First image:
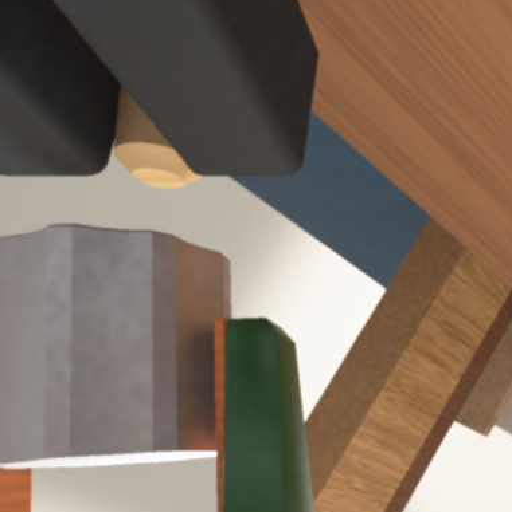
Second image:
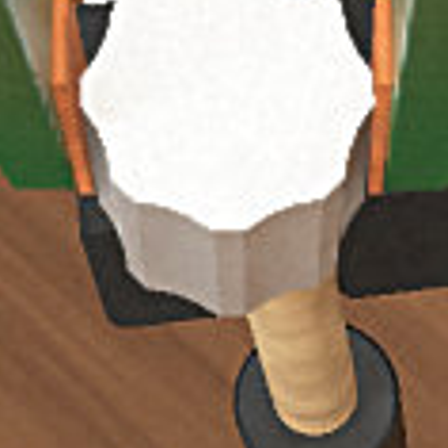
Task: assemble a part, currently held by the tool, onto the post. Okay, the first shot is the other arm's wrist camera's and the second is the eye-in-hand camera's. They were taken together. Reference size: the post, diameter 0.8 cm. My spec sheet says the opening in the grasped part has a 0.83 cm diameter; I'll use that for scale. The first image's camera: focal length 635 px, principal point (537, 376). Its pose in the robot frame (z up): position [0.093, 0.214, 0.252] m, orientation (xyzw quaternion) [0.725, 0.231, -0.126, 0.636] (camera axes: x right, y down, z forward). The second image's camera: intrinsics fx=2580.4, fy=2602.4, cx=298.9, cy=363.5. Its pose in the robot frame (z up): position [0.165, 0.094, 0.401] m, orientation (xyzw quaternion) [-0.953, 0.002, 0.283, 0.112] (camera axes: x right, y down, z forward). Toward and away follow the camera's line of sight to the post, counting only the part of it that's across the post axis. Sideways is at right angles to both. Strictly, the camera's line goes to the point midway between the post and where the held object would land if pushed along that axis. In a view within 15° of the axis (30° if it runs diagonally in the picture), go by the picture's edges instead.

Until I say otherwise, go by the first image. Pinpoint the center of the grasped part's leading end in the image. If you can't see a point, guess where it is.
(123, 259)
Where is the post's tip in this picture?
(159, 178)
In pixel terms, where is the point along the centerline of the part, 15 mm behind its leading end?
(123, 411)
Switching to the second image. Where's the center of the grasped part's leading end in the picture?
(231, 190)
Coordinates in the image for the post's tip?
(275, 229)
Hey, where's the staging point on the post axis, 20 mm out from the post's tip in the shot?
(251, 133)
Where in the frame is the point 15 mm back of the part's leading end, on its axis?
(228, 115)
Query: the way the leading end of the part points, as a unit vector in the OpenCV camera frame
[-0.01, 0.27, 0.96]
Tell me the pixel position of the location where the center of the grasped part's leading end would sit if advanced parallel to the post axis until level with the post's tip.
(242, 229)
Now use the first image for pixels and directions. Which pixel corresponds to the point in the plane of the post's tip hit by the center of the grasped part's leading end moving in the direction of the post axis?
(131, 177)
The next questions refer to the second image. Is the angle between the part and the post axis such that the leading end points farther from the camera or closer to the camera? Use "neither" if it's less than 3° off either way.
neither
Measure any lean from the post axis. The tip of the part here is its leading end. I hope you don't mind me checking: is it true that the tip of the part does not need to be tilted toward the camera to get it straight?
No
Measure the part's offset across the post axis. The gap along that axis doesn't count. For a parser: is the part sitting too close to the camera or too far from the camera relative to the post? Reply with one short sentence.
It is too far from the camera.
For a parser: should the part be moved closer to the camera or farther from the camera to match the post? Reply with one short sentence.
It should be moved closer to the camera.
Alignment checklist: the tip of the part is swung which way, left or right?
left
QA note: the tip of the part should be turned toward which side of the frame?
Right
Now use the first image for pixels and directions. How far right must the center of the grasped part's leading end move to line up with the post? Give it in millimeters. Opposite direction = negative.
2
